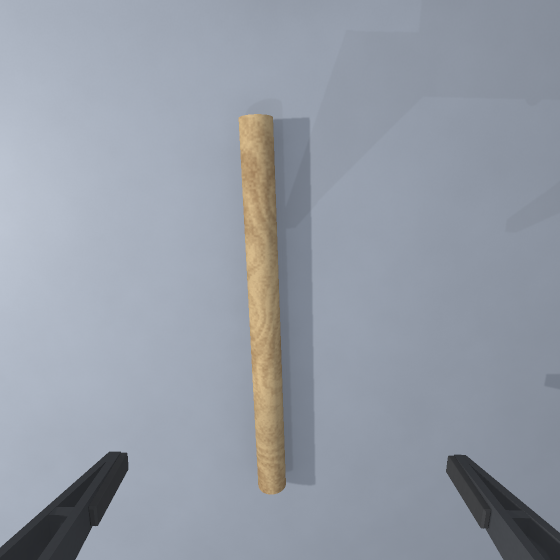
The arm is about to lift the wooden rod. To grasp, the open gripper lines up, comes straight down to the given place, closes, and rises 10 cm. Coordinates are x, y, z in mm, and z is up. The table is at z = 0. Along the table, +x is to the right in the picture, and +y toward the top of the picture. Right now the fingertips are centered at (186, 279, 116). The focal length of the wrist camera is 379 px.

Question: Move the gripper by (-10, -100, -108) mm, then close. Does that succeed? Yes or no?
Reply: Yes

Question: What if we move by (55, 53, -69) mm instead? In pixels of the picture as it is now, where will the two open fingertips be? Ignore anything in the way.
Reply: (303, 249) and (513, 252)

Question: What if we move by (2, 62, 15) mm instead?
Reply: (87, 258) and (510, 265)
